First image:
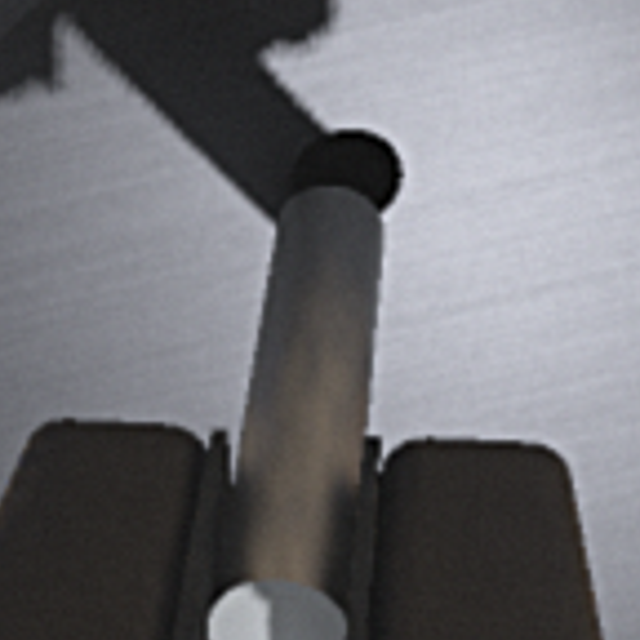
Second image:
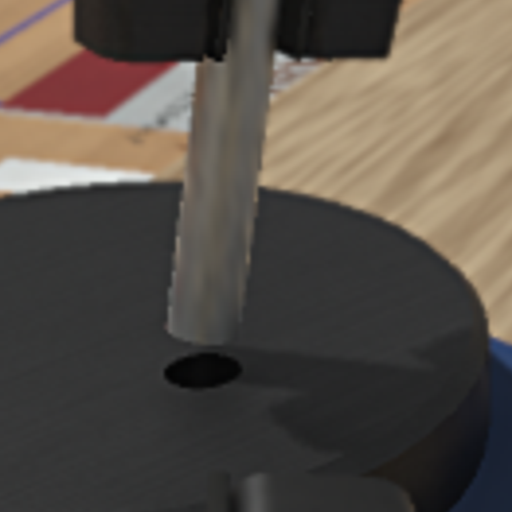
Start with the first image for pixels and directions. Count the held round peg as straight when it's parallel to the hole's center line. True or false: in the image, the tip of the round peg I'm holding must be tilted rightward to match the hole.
False

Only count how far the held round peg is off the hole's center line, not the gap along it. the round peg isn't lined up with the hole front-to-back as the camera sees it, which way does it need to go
forward, toward the camera

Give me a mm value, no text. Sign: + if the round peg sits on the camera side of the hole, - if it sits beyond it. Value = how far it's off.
-1.7

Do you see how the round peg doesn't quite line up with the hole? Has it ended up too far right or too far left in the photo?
It's ended up too far left.
